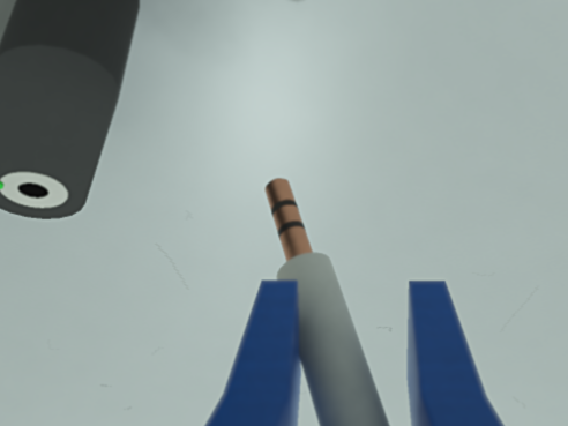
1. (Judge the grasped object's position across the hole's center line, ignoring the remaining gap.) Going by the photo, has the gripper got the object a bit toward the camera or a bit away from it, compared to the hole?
A bit toward the camera, 12 mm.

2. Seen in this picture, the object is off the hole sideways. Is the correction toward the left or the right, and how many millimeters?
Toward the left, 32 mm

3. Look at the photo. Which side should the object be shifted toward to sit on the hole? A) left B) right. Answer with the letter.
A

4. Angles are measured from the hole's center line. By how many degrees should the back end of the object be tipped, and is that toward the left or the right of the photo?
15°, toward the left.

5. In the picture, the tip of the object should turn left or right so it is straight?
right

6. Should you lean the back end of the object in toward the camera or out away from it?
away

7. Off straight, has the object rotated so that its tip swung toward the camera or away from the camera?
Away from the camera

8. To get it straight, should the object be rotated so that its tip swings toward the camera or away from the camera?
Toward the camera
